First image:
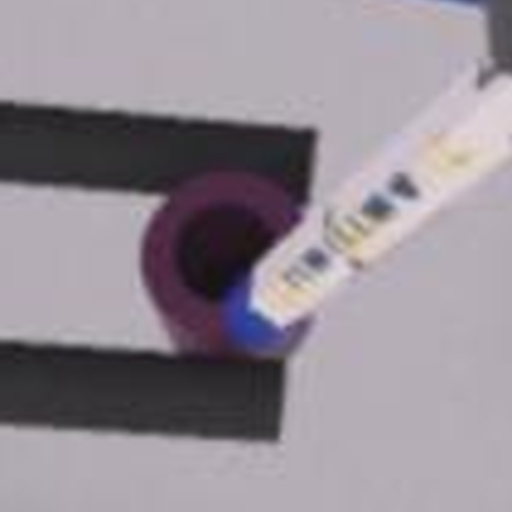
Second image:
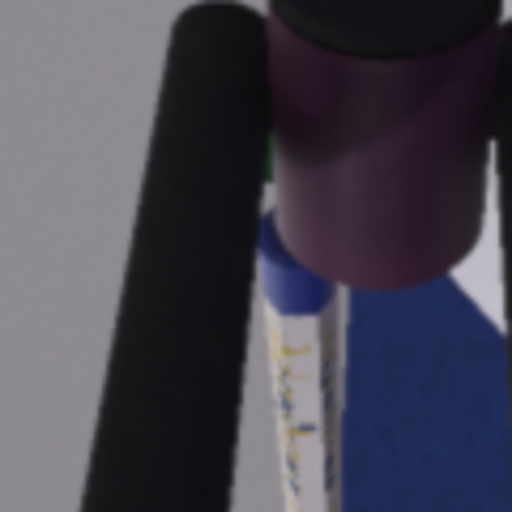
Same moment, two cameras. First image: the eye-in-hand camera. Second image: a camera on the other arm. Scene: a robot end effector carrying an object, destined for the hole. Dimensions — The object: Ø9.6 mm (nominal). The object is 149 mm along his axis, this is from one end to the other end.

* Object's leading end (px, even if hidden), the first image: (260, 311)
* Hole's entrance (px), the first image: (226, 251)
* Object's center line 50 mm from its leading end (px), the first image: (358, 229)
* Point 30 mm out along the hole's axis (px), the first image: (211, 194)
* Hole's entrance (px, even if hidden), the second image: (380, 211)
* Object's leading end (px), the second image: (296, 229)
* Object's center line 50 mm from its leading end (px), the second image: (306, 393)
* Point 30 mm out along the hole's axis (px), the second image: (377, 378)
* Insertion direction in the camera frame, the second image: [0.06, -0.76, -0.65]
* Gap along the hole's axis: 1.00 cm
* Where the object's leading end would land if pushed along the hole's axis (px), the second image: (294, 169)
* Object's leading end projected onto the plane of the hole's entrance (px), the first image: (263, 326)

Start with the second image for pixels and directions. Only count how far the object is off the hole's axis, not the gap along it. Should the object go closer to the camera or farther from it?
Closer

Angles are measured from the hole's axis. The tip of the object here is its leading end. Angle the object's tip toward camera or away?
away

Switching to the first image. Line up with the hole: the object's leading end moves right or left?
Left
